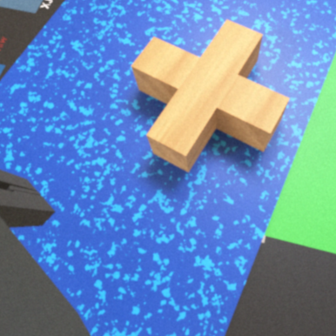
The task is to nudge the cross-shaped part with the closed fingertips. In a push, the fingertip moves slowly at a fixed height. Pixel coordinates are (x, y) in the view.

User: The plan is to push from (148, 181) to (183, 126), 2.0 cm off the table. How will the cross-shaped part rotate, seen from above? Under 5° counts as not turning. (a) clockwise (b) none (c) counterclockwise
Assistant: b
